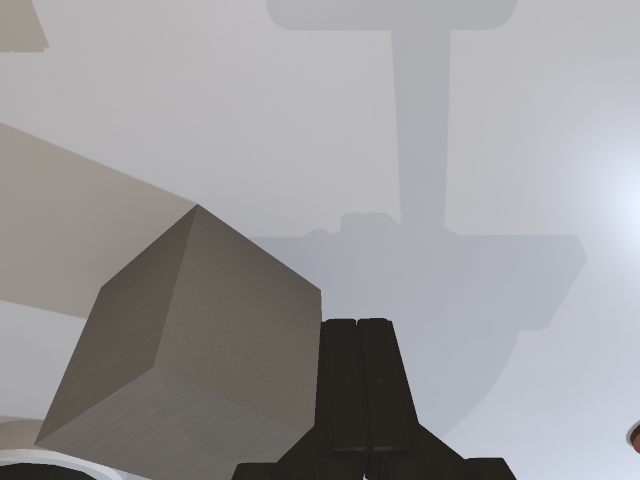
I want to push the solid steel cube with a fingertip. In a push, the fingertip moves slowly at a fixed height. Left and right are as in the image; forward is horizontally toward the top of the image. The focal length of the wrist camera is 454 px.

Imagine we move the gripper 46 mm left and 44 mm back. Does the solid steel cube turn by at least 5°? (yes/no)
no
